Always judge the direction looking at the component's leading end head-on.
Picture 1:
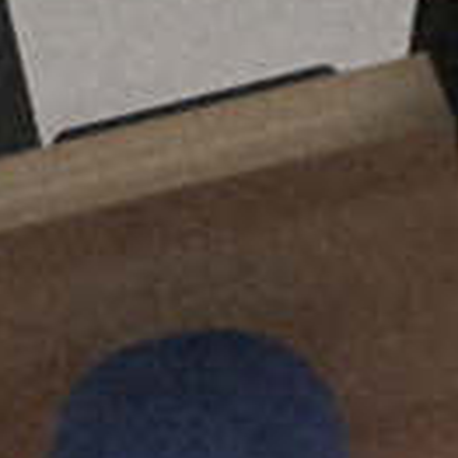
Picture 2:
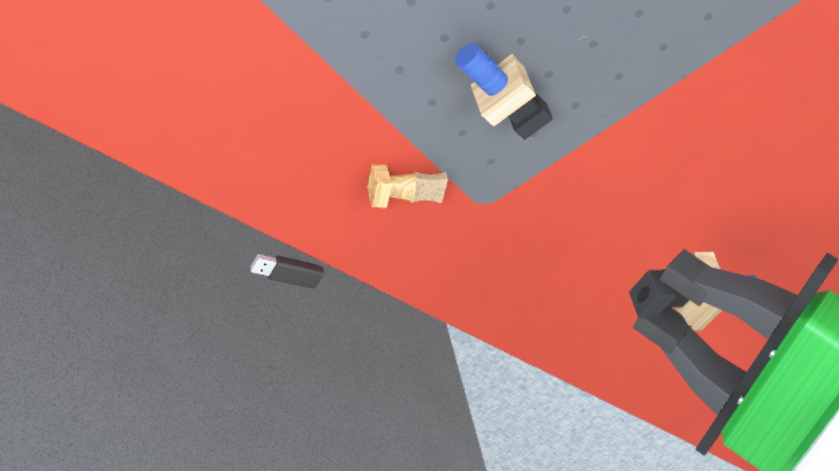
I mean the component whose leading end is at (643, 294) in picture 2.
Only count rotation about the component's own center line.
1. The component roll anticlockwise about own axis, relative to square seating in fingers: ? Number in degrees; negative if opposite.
-13

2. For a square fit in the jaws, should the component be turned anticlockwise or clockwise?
Anticlockwise
